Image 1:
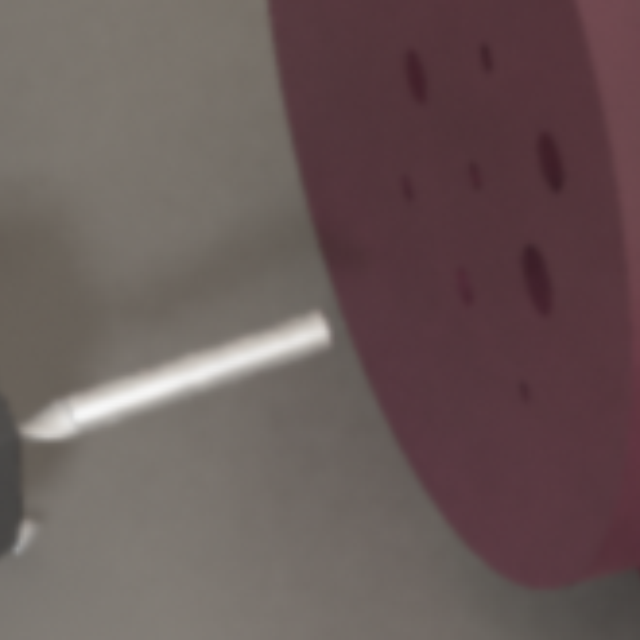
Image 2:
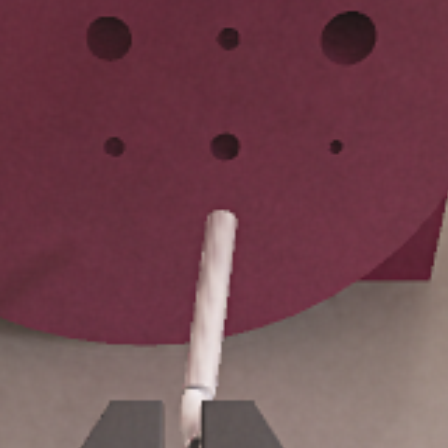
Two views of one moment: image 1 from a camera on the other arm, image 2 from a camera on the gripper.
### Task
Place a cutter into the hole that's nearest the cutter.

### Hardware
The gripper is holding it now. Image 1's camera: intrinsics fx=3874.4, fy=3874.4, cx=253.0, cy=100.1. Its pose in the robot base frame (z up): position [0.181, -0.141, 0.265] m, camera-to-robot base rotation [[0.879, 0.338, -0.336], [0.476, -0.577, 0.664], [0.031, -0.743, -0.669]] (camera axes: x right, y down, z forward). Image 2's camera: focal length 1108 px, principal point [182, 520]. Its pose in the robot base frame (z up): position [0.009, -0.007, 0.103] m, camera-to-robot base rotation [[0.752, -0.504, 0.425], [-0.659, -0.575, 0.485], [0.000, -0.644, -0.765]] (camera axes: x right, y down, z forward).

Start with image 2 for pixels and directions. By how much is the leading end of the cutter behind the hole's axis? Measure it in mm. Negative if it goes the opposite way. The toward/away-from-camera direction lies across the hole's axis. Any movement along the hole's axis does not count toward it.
+1

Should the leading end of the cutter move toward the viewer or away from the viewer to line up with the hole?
toward

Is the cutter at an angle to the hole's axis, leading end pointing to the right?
yes

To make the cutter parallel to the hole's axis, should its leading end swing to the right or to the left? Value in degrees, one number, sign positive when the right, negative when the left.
-8

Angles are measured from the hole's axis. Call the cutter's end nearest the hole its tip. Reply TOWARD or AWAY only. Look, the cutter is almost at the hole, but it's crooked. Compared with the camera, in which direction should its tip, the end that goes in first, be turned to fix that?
AWAY

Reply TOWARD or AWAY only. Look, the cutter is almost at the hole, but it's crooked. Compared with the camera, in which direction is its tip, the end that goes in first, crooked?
TOWARD
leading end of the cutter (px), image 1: [330, 327]
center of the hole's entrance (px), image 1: [464, 287]
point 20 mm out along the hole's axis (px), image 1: [245, 340]
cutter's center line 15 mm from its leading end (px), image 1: [163, 384]
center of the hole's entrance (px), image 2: [225, 147]
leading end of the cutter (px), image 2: [222, 218]
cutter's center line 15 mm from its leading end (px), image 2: [207, 329]
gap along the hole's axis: 12 mm
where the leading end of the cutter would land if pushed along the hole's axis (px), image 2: [219, 158]
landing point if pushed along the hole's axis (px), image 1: [460, 295]

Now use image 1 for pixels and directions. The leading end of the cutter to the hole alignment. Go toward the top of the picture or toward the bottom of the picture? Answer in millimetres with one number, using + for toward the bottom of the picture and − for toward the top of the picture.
-1
